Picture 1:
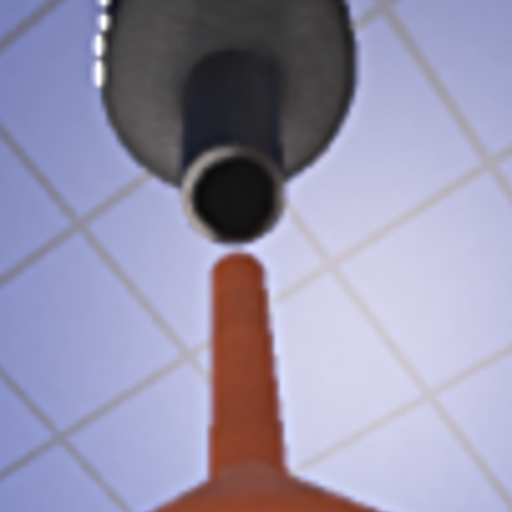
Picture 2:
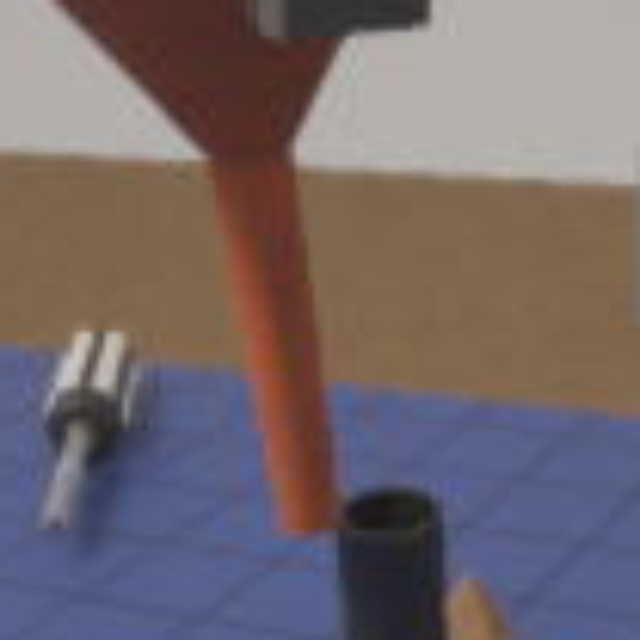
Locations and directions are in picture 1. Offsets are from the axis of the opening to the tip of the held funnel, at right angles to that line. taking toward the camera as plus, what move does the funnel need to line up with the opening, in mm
+10.4 mm
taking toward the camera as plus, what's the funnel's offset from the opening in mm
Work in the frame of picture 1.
-10.4 mm
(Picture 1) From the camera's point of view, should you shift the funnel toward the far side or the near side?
The near side
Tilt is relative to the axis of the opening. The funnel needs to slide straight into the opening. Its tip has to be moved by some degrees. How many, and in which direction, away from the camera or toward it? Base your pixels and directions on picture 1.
4 degrees, away from the camera.
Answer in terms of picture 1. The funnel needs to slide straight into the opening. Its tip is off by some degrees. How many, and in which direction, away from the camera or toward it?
4 degrees, toward the camera.
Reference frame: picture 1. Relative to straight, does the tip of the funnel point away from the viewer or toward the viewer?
toward
